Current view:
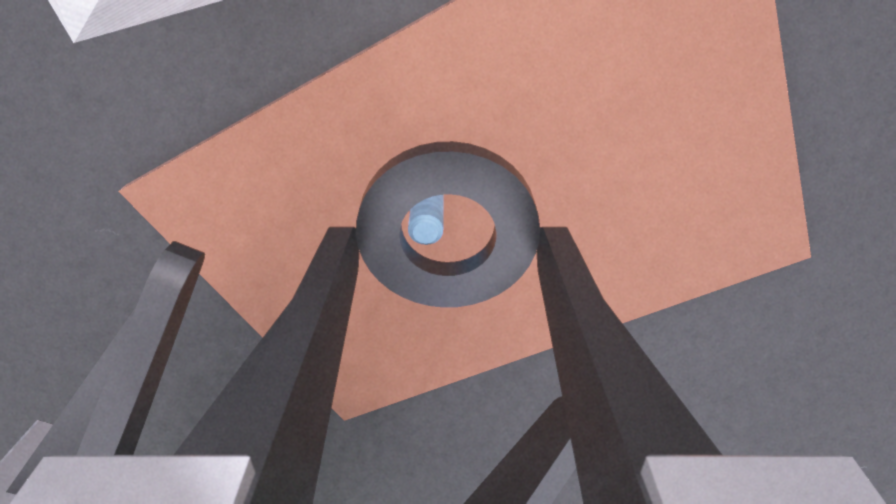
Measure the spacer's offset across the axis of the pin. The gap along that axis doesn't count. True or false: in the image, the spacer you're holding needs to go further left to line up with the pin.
True
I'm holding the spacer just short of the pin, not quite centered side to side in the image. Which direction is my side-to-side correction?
Leftward.
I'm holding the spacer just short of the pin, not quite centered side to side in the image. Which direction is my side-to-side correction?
Leftward.
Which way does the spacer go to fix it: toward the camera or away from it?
Away from the camera, 3 mm.
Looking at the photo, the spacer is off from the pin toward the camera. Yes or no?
Yes
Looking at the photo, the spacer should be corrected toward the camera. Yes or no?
No
